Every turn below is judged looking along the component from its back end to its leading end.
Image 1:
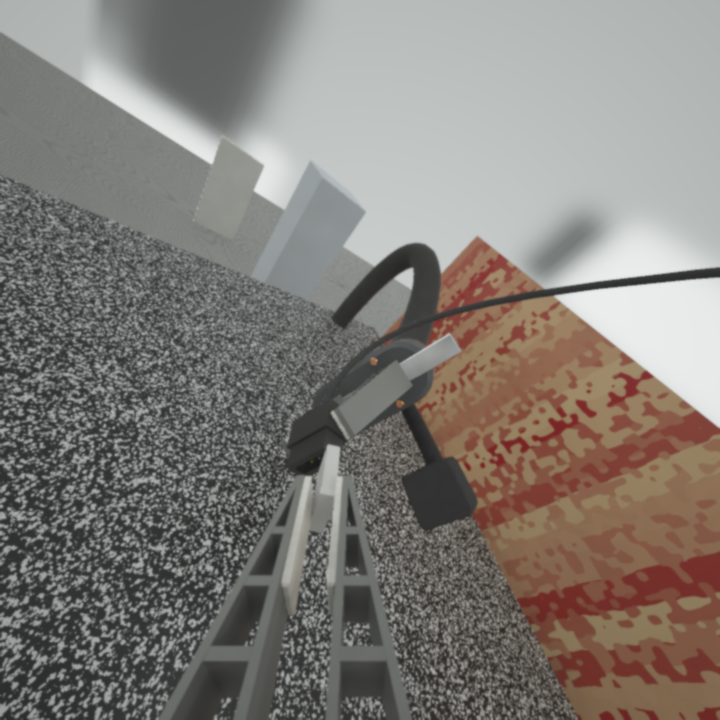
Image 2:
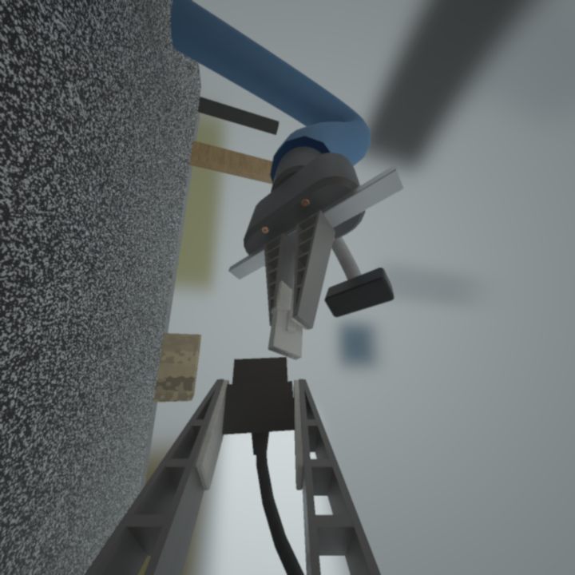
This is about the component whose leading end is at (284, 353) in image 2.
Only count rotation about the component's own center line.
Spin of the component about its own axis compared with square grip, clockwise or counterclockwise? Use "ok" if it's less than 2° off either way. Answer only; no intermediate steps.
Clockwise
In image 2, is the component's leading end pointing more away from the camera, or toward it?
Toward
